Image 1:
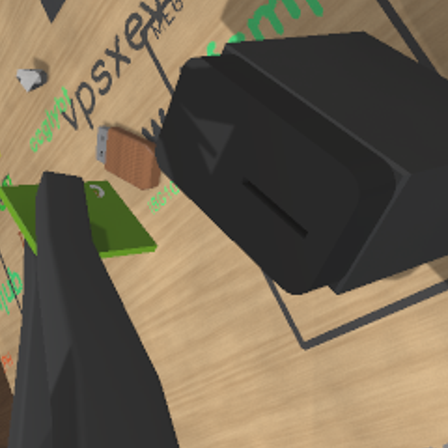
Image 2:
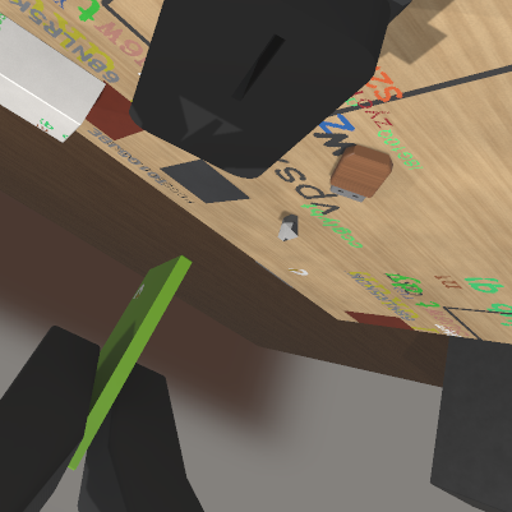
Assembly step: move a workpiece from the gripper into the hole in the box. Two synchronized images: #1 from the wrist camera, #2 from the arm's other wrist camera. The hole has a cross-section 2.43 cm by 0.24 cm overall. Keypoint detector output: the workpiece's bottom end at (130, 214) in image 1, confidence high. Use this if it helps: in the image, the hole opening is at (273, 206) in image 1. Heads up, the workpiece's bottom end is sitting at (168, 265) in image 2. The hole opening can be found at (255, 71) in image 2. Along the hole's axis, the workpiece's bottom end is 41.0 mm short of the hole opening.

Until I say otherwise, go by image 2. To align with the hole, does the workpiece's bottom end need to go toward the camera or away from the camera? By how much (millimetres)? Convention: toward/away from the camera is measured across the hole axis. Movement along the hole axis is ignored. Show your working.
Image 2: leading end at (168, 265), hole at (255, 71)
Image 1: leading end at (130, 214), hole at (273, 206)
Let g be the gap along the axis, d the offset away from image 2's camera, and s the offset to the right in image 2
s ≈ -0.5 mm
In image 2 it looks 38.1 mm out along the axis: 0.79 g + 0.62 d = 38.1
In image 1 it looks -6.7 mm across the axis (down is positive): -0.67 d + 0.75 s = -6.7
Solving: g = 40.8 mm, d = 9.4 mm
Final answer: 9.4 mm toward
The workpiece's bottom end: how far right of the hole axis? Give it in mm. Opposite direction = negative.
-0.5
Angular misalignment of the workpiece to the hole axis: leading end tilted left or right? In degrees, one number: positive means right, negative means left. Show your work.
Leading end at (168, 265)
20 mm back along its center line: (107, 371)
If it were straight, that would be at (120, 378)
The difference has a component of 14.8 px left
At about 6.11 px/mm, that's 14.8 / 6.11 = 2.4 mm
Its tail end leans asin(2.4 / 20) = 7° that way, so its leading end points right
Final answer: 7
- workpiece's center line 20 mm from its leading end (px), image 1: (63, 220)
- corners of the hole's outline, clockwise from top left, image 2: (274, 33), (286, 39), (240, 101), (230, 96)
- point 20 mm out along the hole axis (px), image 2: (221, 151)
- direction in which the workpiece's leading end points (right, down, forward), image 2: [0.48, -0.76, 0.44]
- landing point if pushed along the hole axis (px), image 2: (242, 94)
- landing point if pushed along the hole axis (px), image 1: (248, 187)
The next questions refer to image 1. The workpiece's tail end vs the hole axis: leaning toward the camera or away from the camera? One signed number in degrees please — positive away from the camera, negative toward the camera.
-4
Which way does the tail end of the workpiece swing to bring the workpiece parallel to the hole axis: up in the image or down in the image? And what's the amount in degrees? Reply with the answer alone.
6° down
